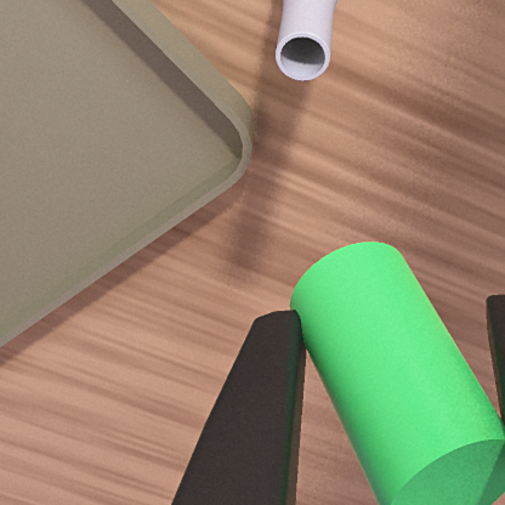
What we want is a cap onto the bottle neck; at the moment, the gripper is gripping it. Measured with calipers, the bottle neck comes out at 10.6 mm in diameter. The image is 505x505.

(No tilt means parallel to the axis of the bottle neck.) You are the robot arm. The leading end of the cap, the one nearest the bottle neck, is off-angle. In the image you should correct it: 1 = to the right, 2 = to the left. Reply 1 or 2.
1

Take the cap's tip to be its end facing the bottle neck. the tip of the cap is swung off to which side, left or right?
left

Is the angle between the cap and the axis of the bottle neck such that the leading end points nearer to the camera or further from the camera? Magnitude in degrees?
8° nearer

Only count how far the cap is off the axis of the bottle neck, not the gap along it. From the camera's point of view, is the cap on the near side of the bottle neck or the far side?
The near side.

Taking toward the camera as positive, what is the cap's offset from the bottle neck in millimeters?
2 mm
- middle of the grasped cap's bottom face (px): [348, 287]
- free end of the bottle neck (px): [302, 57]
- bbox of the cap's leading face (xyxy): [289, 240, 404, 331]
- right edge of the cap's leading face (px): [404, 272]
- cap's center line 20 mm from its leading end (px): [412, 408]
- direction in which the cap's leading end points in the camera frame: [-0.41, -0.56, 0.72]
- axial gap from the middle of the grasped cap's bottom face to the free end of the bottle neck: 7.1 cm
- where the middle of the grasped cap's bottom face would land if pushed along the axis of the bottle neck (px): [353, 51]
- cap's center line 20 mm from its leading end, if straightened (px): [345, 401]
